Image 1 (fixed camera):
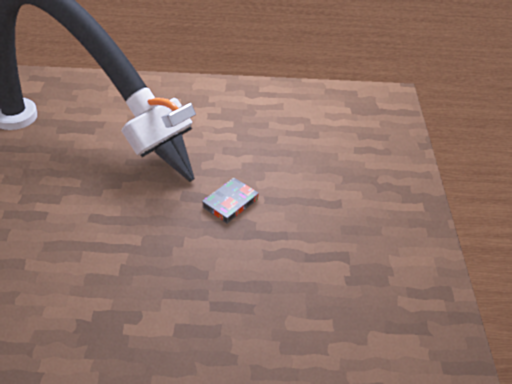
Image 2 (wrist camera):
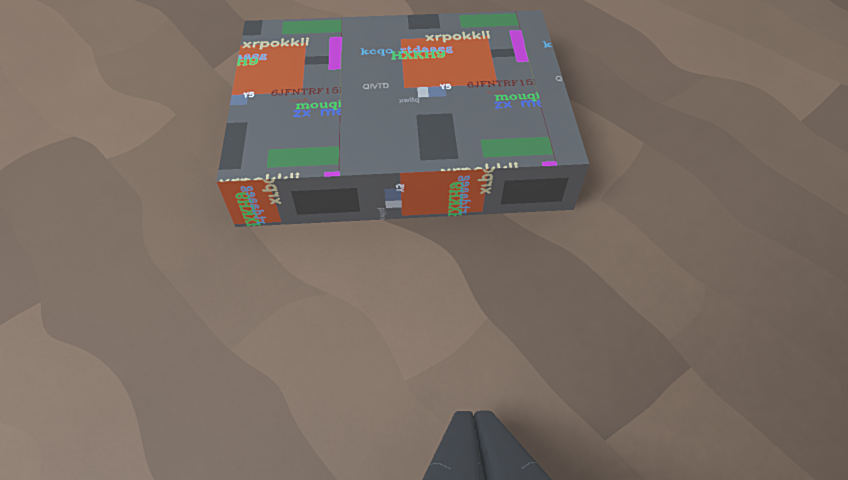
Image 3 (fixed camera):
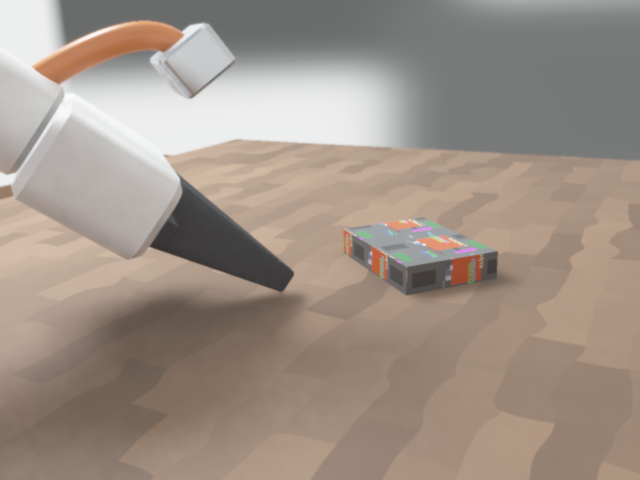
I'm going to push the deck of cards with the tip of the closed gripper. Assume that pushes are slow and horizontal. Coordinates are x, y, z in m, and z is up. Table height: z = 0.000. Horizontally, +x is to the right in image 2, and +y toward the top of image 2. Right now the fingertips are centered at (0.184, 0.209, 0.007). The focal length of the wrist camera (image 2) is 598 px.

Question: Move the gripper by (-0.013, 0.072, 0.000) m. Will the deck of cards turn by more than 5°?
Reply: No.

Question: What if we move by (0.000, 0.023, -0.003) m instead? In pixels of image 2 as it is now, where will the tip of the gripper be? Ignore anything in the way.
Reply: (466, 334)

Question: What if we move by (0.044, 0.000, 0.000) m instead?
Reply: (708, 440)

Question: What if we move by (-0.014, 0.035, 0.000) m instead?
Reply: (400, 280)
